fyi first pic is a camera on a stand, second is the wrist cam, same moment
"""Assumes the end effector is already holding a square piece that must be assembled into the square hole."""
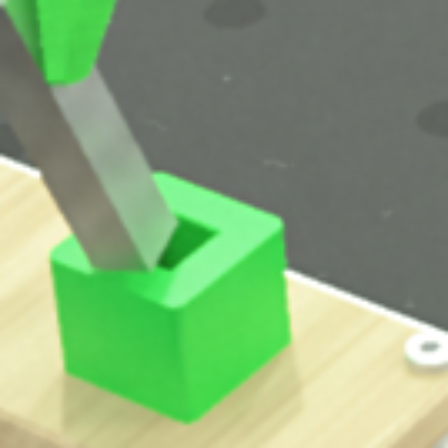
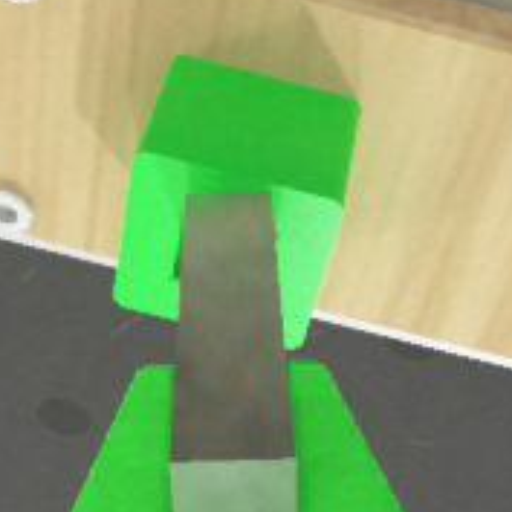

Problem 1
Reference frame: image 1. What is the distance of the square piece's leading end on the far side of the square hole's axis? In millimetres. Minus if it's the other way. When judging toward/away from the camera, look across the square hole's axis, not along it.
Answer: -3.6

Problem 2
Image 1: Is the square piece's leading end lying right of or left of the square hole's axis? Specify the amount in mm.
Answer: Left, 3.8 mm

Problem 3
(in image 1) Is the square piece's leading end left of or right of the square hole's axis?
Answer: Left

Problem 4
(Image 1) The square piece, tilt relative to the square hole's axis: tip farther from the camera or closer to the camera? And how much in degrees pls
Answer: Farther, 6 degrees

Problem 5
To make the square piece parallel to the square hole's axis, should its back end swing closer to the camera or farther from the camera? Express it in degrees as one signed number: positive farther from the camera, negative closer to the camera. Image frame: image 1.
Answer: 6

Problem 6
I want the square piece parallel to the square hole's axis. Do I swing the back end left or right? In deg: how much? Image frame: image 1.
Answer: Right, 17 degrees

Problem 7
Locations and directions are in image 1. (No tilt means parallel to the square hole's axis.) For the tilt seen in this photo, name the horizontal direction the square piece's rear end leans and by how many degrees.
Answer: Left, 17°

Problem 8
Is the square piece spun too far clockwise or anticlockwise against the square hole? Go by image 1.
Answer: anticlockwise

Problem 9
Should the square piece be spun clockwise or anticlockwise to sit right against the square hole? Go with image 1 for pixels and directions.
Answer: clockwise
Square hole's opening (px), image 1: (165, 238)
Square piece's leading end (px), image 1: (135, 245)
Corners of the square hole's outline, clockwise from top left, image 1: (109, 245), (160, 207), (220, 231), (170, 270)
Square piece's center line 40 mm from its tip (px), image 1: (9, 15)
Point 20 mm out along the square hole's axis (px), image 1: (149, 106)
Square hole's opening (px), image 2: (222, 256)
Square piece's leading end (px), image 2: (229, 232)
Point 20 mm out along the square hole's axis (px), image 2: (184, 391)
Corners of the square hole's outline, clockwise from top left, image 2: (183, 209), (276, 233), (258, 300), (171, 278)
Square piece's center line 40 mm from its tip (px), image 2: (233, 460)
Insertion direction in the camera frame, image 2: [0.16, -0.73, 0.66]
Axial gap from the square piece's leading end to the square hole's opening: 2.0 mm
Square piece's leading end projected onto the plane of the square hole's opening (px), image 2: (232, 219)
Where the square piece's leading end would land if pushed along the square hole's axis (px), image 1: (136, 258)

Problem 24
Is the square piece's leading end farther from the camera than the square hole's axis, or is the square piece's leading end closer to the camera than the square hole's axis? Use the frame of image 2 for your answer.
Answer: Closer

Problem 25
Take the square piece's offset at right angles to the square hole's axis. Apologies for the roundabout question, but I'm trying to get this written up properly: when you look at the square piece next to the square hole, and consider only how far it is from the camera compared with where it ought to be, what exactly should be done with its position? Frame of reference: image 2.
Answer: Move it farther from the camera
